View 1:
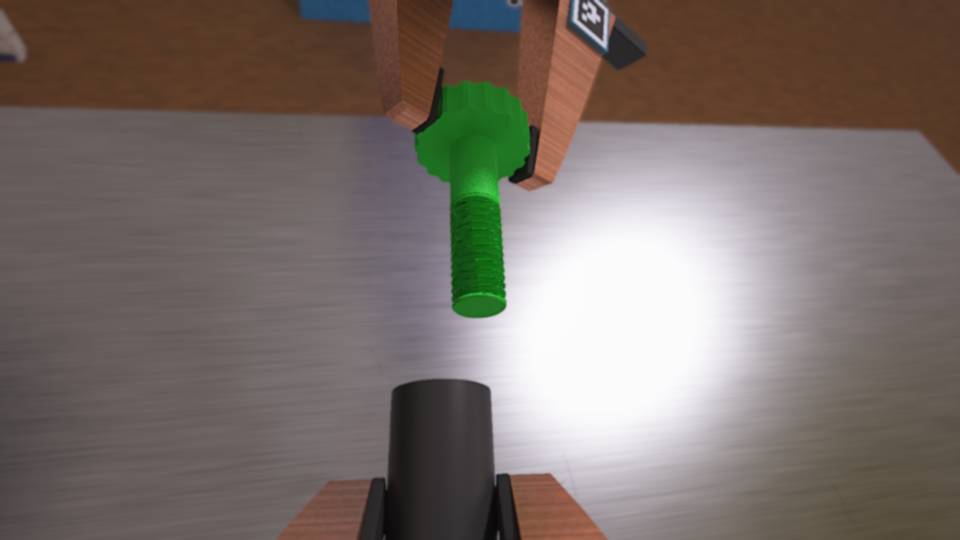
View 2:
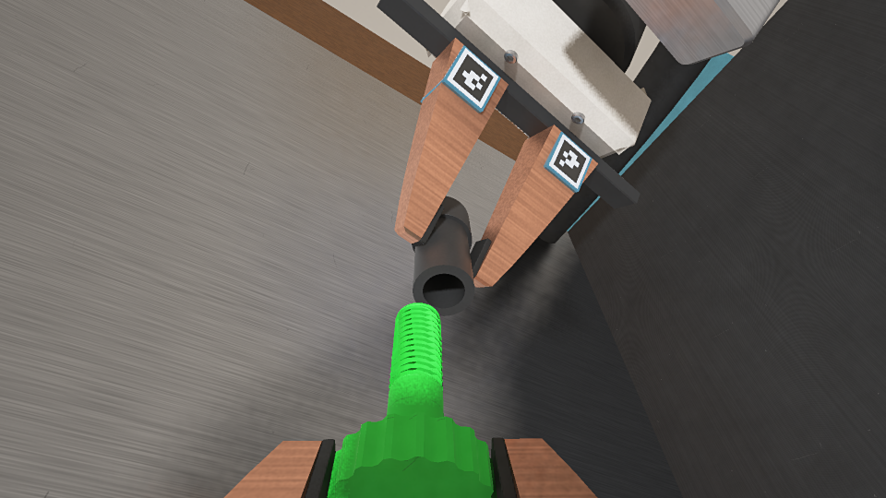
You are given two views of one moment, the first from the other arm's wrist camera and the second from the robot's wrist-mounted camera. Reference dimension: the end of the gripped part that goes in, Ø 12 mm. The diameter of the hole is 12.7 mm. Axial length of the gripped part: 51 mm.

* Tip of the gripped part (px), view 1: (479, 308)
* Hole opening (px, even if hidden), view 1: (441, 392)
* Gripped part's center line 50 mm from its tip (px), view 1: (471, 129)
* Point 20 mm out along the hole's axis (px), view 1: (441, 296)
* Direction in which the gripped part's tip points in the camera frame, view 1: [0.04, 0.88, -0.48]
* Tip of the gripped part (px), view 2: (418, 319)
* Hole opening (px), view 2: (443, 291)
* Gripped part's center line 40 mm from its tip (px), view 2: (414, 453)
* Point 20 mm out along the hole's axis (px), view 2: (445, 335)
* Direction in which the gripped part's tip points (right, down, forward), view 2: [-0.03, -0.50, 0.87]
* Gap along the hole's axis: 18.0 mm
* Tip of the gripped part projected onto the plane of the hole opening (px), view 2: (419, 281)
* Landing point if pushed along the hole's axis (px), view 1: (483, 394)
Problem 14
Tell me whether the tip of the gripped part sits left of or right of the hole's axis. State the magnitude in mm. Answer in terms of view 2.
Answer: Left, 7.2 mm
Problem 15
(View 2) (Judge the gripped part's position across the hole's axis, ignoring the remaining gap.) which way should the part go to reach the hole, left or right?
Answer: right
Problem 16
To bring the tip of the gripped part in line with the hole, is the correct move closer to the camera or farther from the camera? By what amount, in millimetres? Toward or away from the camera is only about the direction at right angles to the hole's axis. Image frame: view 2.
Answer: Farther, 3.6 mm
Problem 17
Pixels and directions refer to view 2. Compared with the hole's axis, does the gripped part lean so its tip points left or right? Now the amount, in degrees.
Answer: Left, 0.2 degrees
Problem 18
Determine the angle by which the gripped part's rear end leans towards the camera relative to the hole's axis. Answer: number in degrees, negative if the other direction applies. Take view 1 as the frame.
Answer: 0.1
